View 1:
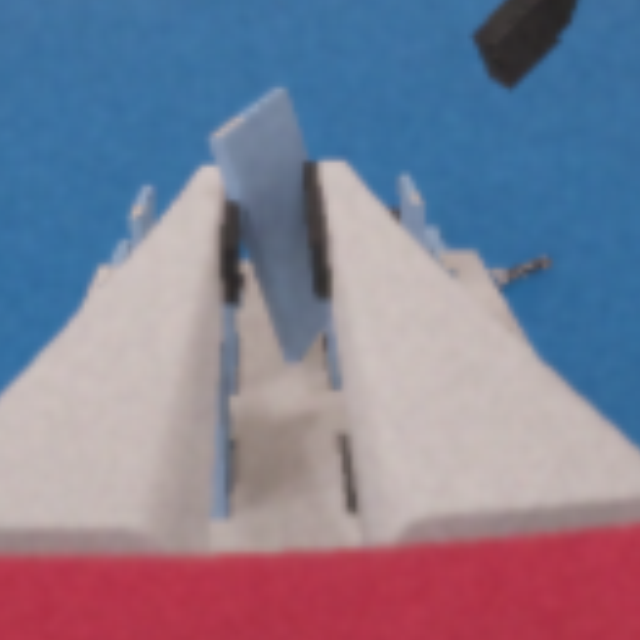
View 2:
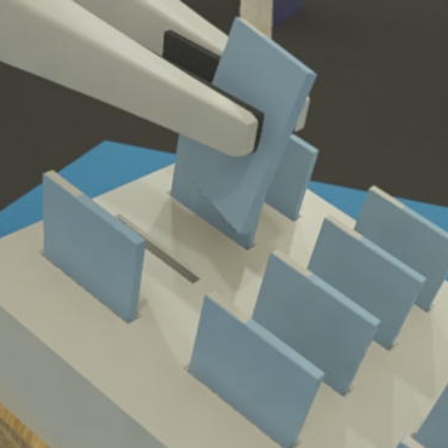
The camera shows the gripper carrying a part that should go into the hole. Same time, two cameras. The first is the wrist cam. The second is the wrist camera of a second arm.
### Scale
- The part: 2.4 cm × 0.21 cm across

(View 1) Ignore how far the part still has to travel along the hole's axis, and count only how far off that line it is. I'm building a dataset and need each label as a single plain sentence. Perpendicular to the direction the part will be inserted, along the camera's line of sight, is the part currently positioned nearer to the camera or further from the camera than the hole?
It is positioned further from the camera.
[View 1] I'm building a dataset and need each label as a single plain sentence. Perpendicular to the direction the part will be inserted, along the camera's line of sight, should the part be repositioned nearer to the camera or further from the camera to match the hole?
It should be repositioned nearer to the camera.
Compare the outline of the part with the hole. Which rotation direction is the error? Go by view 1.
Clockwise
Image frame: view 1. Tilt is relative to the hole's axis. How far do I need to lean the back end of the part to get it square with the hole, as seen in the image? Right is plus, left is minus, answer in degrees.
15°
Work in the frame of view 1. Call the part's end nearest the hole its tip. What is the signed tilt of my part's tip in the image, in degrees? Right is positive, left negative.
15°
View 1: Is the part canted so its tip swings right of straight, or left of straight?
Right
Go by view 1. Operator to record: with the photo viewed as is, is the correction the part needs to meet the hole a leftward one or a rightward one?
Rightward
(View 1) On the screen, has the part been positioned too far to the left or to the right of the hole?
It has been positioned too far to the left.
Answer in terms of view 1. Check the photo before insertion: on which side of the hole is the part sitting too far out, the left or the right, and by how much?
The left, 3.7 mm
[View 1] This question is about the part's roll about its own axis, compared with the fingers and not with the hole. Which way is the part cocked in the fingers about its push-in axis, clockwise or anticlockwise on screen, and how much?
clockwise, 21°
